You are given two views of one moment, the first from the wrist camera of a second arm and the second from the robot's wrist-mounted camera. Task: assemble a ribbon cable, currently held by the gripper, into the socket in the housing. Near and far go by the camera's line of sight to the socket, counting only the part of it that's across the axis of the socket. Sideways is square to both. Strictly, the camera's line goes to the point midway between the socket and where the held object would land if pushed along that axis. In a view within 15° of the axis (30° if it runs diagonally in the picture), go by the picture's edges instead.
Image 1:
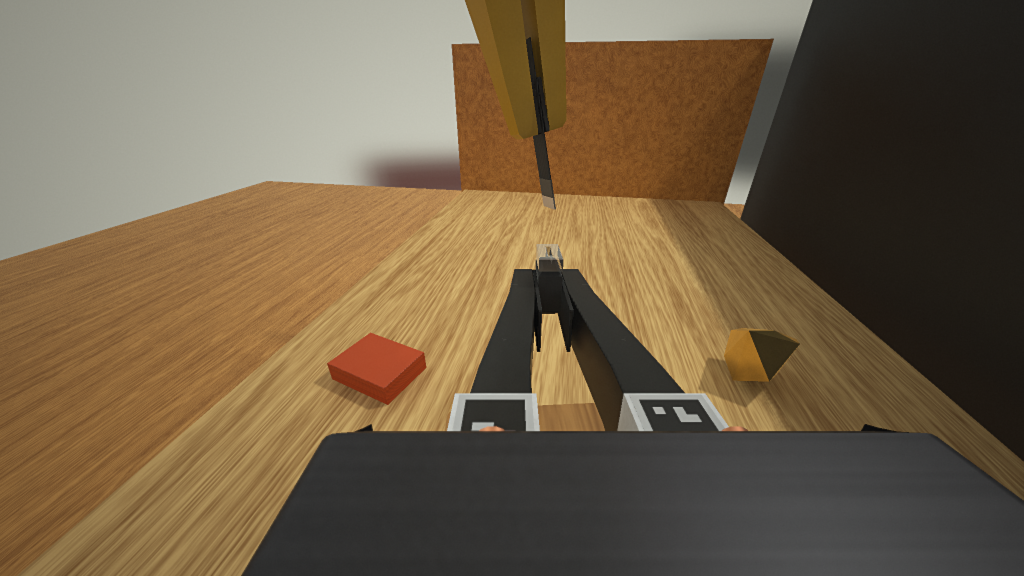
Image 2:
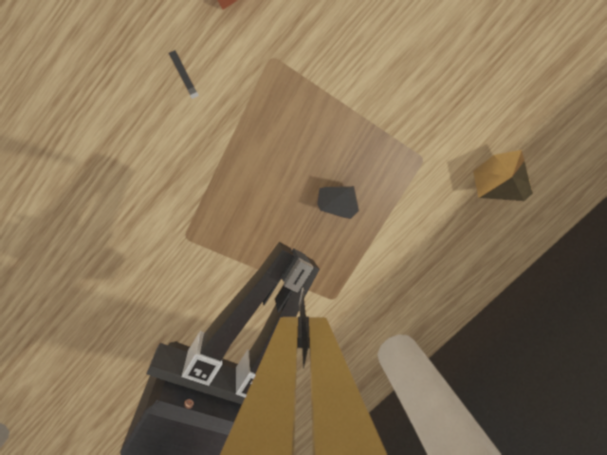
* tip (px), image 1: (549, 207)
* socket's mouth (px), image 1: (549, 250)
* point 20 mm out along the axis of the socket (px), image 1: (551, 197)
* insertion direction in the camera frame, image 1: [0.00, 0.90, 0.43]
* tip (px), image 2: (301, 295)
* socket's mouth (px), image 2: (299, 277)
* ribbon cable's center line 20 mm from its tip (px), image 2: (302, 314)
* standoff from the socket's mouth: 17.1 mm
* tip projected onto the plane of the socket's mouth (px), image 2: (295, 280)
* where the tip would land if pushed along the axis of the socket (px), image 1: (547, 253)
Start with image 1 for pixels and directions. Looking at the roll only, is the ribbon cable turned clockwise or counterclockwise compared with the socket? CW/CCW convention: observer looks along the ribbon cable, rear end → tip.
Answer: counterclockwise
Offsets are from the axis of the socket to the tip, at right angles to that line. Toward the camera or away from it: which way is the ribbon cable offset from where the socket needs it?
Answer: Toward
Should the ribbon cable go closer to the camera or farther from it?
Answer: Farther
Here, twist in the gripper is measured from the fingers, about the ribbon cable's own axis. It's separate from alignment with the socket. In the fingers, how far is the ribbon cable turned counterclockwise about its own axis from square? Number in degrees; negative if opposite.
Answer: -11
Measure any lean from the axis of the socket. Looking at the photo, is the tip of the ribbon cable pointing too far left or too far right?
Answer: It's pointing too far right.
